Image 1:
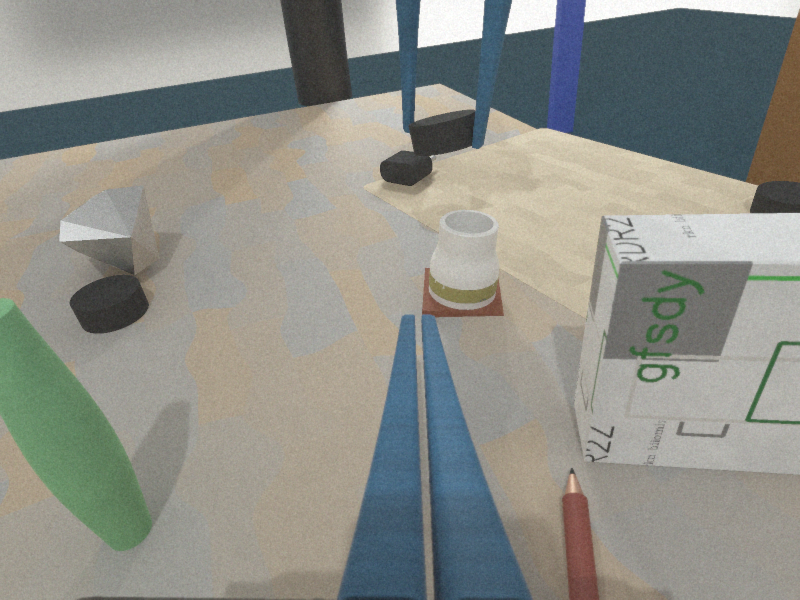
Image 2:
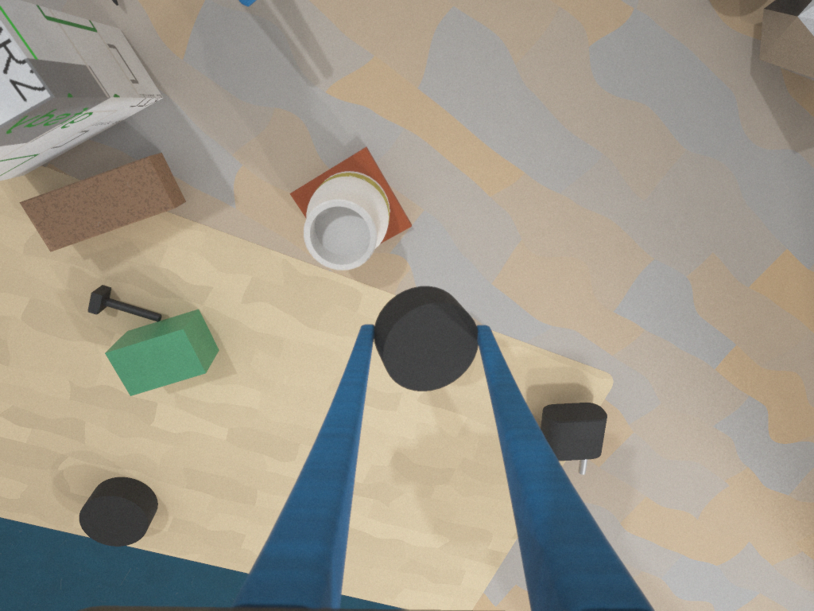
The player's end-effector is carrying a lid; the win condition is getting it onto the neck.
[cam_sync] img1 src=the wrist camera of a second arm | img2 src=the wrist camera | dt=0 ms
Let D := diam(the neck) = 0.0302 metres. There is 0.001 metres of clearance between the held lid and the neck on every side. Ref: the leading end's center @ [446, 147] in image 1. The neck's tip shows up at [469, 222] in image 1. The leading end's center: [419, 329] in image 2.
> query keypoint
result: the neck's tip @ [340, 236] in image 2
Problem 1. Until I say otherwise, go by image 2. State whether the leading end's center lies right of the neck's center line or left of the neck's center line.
Right
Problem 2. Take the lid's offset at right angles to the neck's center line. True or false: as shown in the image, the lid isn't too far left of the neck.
True
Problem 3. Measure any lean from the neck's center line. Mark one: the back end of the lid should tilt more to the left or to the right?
left
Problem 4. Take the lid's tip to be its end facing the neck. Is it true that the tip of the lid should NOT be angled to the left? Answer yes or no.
yes
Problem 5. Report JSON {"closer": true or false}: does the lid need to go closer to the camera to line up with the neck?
{"closer": true}
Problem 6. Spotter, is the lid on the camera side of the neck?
No
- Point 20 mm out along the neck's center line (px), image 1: [473, 185]
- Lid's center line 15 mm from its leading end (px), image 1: [441, 119]
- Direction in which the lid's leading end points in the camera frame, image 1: [0.22, 0.89, 0.41]
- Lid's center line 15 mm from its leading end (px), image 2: [431, 347]
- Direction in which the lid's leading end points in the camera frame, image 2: [-0.28, -0.41, 0.87]
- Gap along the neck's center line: 24.1 mm
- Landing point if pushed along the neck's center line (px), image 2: [418, 303]
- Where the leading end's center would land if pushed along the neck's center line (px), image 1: [443, 187]
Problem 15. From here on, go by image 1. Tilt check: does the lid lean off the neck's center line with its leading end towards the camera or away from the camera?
Towards
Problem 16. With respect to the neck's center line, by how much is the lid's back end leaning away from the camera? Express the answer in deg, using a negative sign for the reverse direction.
8
